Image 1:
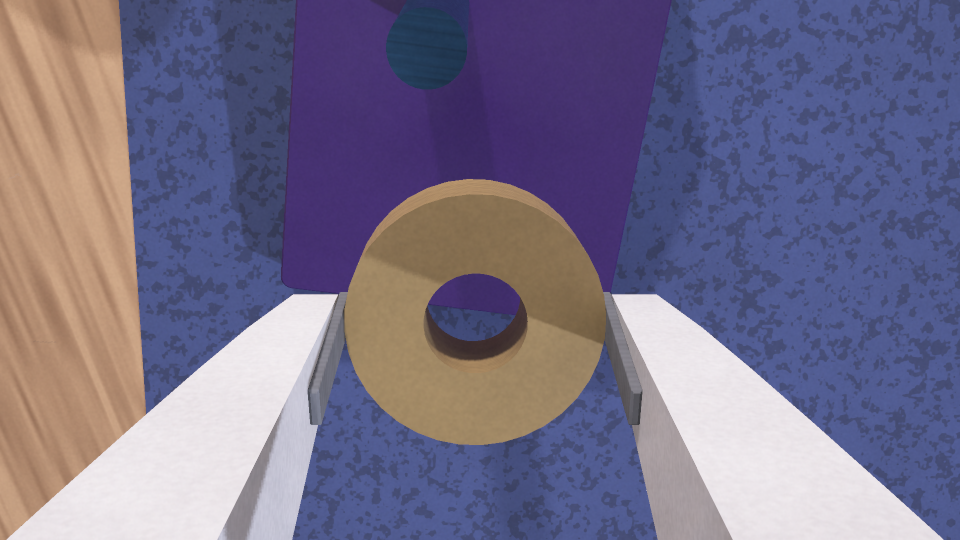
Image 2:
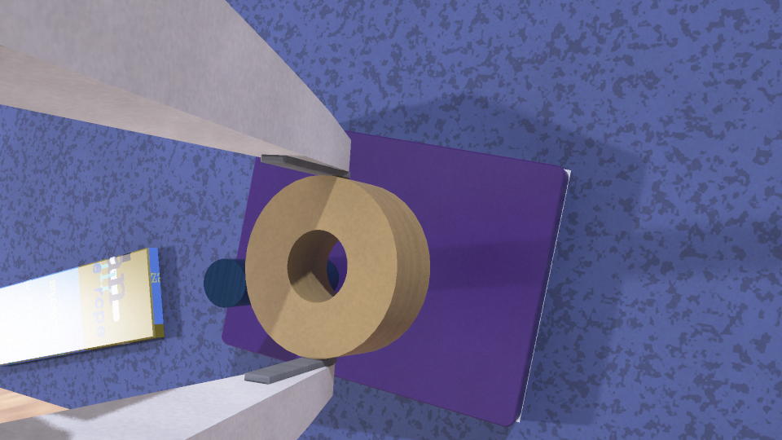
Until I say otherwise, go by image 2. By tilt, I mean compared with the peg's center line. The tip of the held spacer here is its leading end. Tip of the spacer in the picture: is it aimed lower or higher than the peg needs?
lower

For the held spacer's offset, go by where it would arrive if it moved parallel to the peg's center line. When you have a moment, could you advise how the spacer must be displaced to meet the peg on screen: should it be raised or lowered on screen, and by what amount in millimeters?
Lowered, 1.9 mm

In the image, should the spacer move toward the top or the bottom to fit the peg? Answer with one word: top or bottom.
bottom

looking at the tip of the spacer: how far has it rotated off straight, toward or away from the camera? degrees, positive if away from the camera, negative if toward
-8.6°

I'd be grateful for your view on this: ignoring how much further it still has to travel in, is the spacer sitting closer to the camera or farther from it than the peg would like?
closer

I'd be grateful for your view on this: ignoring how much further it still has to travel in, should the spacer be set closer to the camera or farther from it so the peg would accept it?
farther

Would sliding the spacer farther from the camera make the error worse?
No
